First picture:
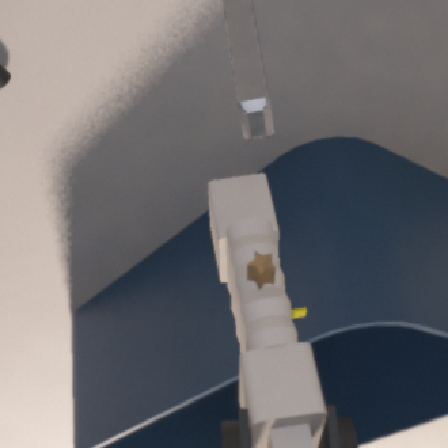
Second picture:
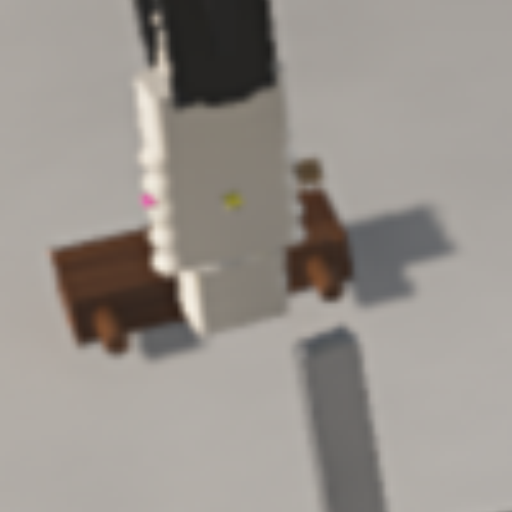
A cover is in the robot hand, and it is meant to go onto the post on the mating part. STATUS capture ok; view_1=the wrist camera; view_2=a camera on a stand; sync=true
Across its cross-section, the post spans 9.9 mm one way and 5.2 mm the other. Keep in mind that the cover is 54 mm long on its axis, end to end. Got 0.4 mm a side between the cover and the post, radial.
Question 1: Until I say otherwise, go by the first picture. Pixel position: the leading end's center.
(236, 200)
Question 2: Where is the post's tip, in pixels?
(257, 125)
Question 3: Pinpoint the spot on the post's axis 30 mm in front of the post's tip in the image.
(283, 288)
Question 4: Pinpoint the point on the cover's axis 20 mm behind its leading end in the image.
(257, 301)
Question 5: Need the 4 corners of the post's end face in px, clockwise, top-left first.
(243, 111), (266, 107), (270, 138), (249, 142)
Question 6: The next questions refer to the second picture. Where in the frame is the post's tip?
(324, 336)
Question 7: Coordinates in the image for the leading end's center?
(236, 311)
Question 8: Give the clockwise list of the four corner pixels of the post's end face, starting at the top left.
(295, 340), (342, 323), (352, 331), (305, 349)
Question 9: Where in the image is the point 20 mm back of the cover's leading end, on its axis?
(224, 202)
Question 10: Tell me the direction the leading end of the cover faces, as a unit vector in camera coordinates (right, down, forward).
[-0.03, 0.89, 0.46]
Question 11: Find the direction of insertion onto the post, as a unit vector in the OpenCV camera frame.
[0.04, 0.90, 0.44]
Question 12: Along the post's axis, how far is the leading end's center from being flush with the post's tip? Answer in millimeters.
6.5 mm
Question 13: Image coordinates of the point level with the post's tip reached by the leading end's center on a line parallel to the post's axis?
(243, 347)
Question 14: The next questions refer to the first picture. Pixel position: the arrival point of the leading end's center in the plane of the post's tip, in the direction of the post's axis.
(232, 170)
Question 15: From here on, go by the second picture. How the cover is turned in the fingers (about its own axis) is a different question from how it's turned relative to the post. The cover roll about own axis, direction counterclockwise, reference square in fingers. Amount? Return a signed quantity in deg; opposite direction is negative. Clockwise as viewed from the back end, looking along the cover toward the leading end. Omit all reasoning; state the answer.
0
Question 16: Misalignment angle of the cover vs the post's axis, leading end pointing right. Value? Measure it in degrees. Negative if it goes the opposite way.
-3
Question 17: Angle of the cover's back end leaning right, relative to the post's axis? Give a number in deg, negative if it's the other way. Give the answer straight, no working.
3
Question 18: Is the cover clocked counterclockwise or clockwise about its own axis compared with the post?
clockwise
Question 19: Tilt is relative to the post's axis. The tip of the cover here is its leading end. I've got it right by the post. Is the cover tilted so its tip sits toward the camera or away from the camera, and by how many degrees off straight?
Tip away from the camera, 2°
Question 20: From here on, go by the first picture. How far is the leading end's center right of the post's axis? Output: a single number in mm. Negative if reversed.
-5.3
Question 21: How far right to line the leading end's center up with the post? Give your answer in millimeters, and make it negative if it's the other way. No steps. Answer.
5.3
